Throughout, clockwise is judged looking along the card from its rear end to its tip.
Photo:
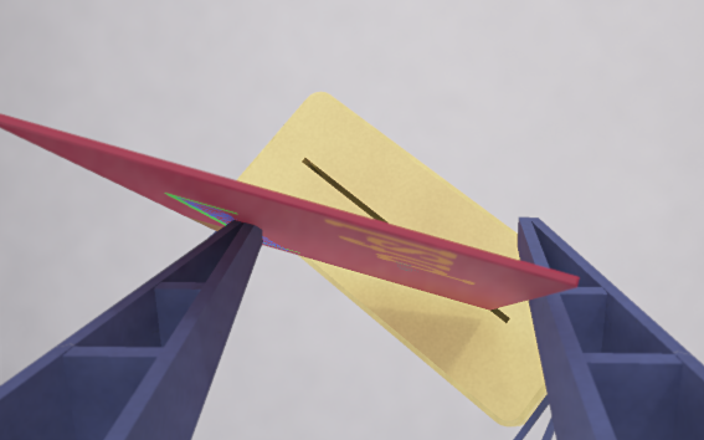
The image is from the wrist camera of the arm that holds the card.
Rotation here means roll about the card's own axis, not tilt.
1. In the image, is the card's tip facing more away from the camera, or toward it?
Away

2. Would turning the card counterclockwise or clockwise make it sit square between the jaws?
Counterclockwise
